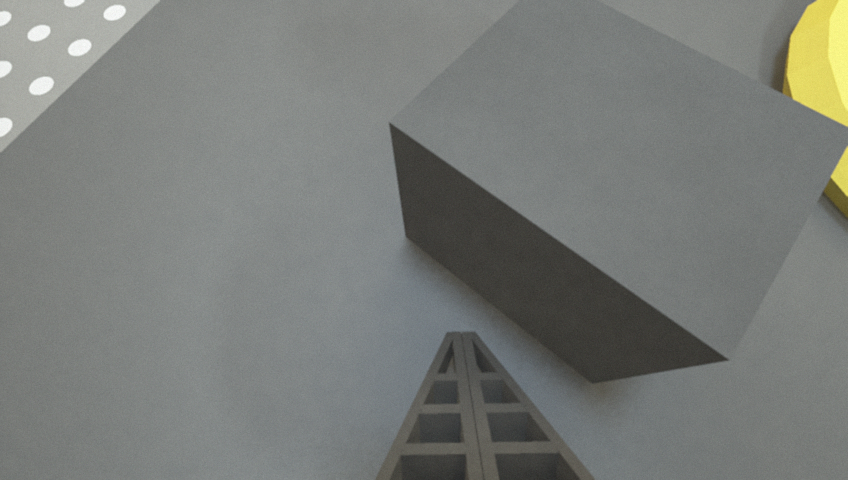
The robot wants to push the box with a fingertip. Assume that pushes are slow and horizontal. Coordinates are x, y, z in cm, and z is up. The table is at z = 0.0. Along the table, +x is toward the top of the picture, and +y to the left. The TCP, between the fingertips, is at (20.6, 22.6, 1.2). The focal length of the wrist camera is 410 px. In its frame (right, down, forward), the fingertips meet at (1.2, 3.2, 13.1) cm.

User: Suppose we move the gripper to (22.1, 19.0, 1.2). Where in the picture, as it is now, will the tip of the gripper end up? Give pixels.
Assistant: (566, 295)

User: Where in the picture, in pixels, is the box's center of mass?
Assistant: (571, 197)

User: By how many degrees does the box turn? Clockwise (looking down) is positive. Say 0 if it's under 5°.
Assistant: -20
